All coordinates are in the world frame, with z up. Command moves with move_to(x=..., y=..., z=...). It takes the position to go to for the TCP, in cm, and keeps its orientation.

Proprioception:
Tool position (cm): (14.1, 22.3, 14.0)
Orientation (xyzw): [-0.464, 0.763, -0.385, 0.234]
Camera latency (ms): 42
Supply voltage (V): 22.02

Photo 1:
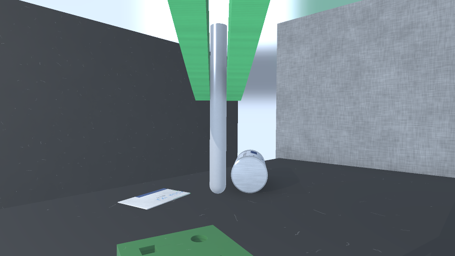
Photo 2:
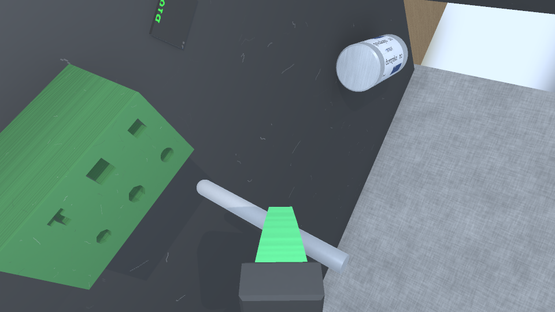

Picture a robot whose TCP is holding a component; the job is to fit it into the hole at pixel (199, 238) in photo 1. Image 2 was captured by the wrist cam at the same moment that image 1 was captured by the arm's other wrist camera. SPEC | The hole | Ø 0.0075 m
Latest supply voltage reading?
22.02 V
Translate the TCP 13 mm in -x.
move_to(x=12.8, y=22.3, z=14.0)
